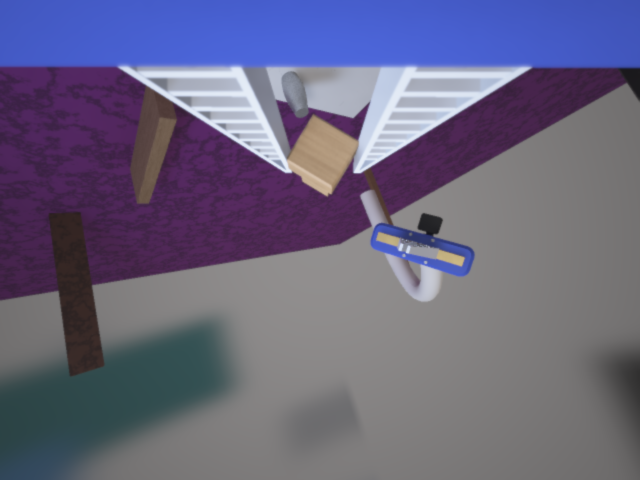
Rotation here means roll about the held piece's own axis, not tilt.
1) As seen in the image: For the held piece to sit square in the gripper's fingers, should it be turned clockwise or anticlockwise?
anticlockwise
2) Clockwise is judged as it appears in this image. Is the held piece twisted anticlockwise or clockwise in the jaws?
clockwise
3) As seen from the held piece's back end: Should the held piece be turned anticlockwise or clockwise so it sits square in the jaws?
anticlockwise
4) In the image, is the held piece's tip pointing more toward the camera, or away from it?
away
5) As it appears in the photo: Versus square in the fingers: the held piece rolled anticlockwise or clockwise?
clockwise
